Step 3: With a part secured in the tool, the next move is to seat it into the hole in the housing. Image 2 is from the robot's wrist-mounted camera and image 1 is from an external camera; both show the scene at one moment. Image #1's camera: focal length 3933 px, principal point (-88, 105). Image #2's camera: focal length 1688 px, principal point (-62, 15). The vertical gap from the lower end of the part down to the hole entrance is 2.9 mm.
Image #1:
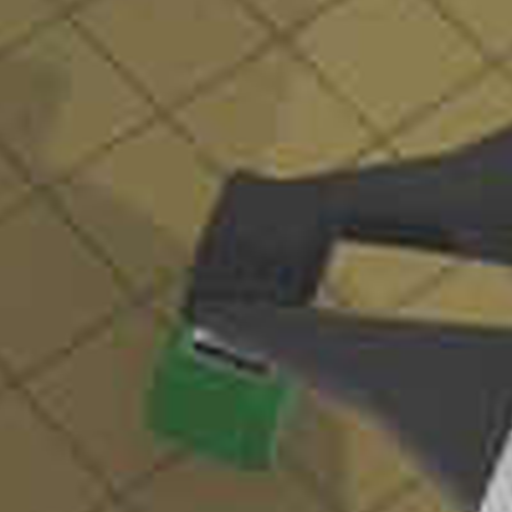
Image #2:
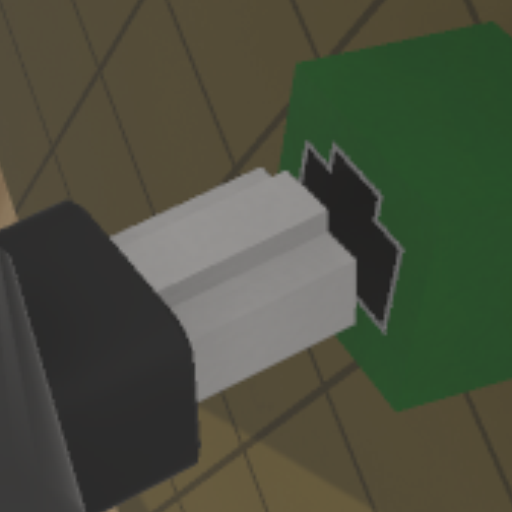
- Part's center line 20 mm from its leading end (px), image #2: (75, 355)
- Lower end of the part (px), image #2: (309, 242)
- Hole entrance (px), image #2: (344, 234)
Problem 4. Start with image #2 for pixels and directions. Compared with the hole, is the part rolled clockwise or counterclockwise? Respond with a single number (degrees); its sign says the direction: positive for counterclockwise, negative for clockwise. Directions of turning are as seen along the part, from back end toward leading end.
0
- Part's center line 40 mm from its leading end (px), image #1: (269, 235)
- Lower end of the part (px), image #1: (237, 333)
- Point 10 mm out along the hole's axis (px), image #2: (225, 264)
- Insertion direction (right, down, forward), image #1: [-0.02, 0.56, 0.83]
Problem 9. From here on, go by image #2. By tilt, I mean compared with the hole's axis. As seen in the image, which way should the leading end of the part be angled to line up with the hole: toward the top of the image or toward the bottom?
bottom
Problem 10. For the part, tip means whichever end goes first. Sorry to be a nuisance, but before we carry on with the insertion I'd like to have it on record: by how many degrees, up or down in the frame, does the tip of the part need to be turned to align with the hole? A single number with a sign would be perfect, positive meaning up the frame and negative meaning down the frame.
-11°
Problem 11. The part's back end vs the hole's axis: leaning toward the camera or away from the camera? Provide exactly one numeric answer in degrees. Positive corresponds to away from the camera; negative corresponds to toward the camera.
3
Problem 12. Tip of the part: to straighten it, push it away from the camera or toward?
Away
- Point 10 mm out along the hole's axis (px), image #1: (241, 309)
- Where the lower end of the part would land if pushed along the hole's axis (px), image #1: (235, 343)
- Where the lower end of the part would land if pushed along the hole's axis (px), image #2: (344, 233)
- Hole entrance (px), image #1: (236, 344)
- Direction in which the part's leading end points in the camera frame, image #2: [0.89, -0.37, 0.27]
